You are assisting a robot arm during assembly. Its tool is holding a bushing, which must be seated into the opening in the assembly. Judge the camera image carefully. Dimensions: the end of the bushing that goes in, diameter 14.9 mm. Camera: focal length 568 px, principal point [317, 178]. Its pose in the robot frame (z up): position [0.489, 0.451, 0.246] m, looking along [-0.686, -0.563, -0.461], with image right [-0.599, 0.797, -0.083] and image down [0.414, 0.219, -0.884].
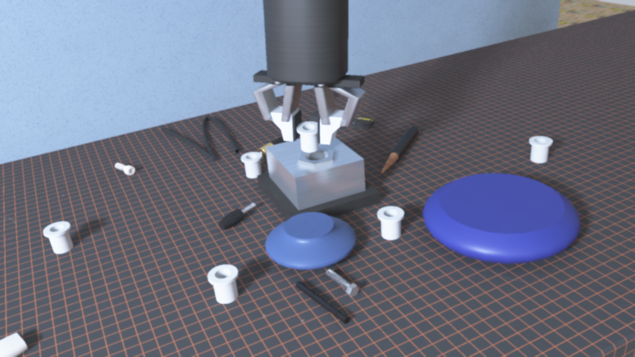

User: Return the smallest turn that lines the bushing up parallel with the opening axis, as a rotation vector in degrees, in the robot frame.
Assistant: [5, -3, 0]
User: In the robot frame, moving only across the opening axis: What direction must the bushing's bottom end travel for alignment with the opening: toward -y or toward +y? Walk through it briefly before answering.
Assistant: Move to the right ≈ 4.6 mm, along [-0.64, 0.77, 0.00]
Move further from the camera ≈ 1.5 mm, along [-0.77, -0.64, 0.00]
y: 4.6 × 0.77 + 1.5 × -0.64 = 2.6 mm
=> +y
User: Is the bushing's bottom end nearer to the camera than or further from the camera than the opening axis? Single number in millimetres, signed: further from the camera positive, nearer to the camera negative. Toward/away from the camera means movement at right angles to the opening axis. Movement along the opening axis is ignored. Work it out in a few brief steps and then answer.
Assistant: Lower end at [310, 147], opening at [316, 155]
Gap along the axis ≈ 8.0 mm
Pushed straight in, it lands at [310, 156]
Its miss has a component of 0.7 px nearer to the camera
Scale that way ≈ 0.51 px/mm
Offset = 0.7 / 0.51 = 1.4 mm
=> -1.4
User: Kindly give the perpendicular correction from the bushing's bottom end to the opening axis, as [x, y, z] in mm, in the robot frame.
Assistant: [-4.0, 2.6, 0.0]
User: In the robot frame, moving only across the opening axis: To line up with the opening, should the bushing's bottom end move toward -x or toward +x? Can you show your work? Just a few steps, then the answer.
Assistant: Move to the right ≈ 4.6 mm, along [-0.64, 0.77, 0.00]
Move further from the camera ≈ 1.5 mm, along [-0.77, -0.64, 0.00]
x: 4.6 × -0.64 + 1.5 × -0.77 = -4.1 mm
=> -x
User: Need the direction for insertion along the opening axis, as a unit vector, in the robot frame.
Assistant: [0.00, 0.00, -1.00]
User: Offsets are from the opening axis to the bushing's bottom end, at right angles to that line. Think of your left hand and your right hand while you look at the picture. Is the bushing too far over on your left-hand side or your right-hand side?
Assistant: It's too far over on the left-hand side.
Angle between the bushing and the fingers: 8°
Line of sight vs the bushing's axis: 60°
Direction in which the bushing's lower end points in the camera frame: [0.04, 0.84, 0.54]
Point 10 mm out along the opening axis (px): [315, 144]
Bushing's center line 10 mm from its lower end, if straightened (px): [309, 136]
